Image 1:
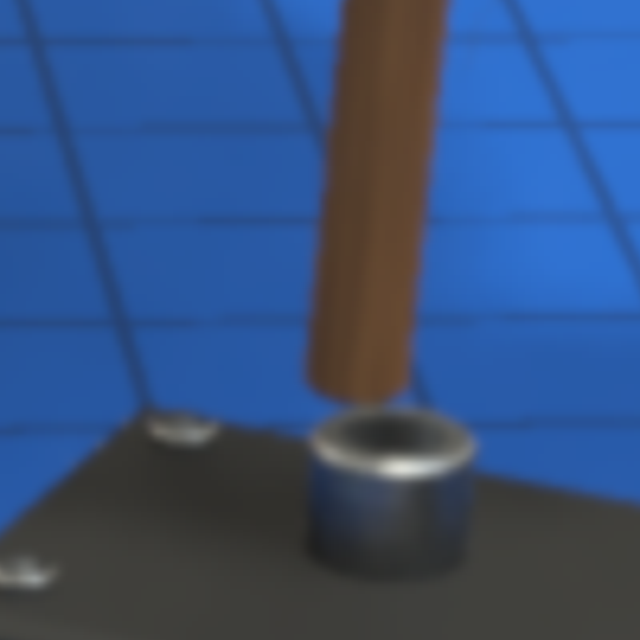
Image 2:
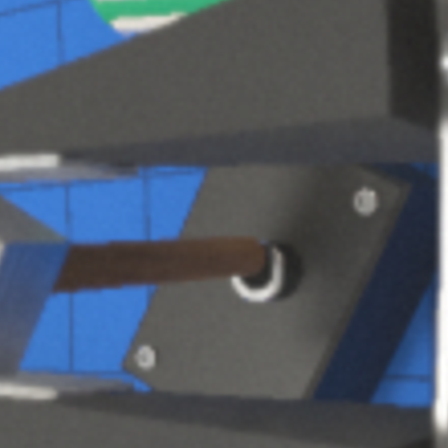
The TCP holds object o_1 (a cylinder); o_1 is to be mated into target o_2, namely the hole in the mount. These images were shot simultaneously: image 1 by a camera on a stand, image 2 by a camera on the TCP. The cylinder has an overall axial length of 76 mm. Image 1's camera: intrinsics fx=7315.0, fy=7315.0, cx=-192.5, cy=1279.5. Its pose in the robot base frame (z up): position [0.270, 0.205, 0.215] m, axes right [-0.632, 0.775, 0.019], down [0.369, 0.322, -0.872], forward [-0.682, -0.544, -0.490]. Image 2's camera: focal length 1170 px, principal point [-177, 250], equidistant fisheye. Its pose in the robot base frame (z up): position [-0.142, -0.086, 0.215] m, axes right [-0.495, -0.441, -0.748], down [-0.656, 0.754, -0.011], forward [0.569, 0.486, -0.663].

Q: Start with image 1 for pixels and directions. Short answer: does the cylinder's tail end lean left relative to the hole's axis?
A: No
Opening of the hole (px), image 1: [393, 434]
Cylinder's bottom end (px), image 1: [354, 390]
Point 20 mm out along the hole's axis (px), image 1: [413, 123]
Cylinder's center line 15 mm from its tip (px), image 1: [379, 158]
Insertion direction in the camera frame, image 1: [-0.02, 0.87, 0.49]
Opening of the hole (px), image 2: [255, 271]
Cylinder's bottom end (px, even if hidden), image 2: [249, 255]
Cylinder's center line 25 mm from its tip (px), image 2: [167, 261]
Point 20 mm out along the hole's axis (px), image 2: [195, 271]
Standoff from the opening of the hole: 2.8 mm
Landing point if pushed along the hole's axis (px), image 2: [257, 255]
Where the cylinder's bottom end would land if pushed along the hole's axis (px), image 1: [352, 432]
